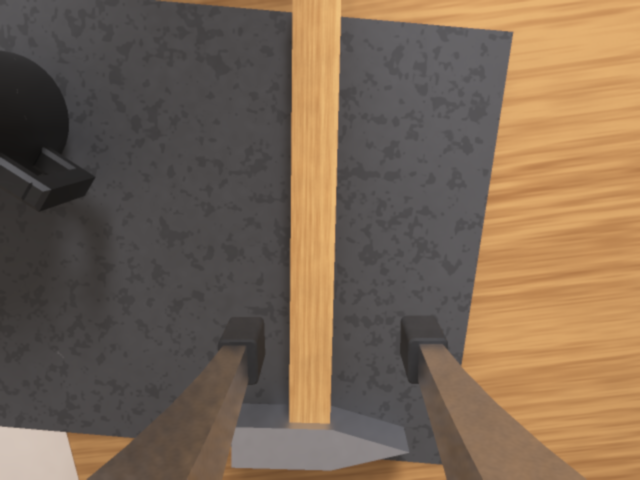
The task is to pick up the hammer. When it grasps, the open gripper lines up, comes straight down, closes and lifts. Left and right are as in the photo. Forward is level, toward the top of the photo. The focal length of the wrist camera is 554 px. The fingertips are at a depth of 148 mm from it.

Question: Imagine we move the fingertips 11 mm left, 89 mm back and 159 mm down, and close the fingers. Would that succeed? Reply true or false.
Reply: true

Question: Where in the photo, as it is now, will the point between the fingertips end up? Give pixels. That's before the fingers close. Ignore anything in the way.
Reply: [311, 370]

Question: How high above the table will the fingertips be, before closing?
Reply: 8 mm

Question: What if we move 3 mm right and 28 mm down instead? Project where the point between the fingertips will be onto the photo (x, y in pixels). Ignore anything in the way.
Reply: [341, 301]
